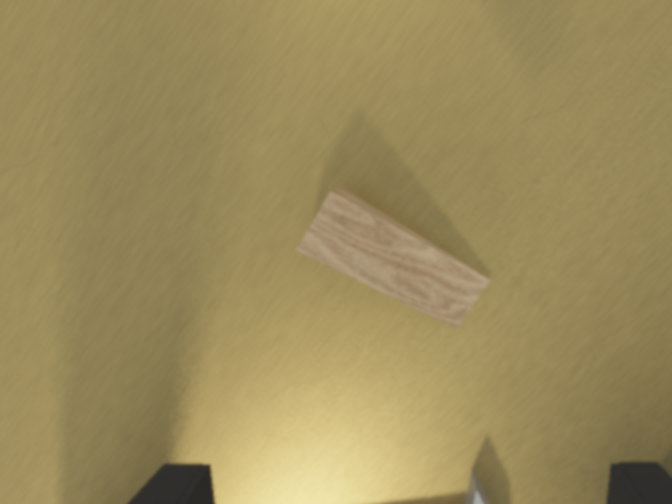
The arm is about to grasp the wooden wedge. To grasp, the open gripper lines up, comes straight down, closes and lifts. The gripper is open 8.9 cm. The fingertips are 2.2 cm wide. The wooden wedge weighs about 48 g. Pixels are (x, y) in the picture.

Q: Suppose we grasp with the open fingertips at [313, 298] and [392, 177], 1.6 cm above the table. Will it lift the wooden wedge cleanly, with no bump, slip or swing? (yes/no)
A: yes
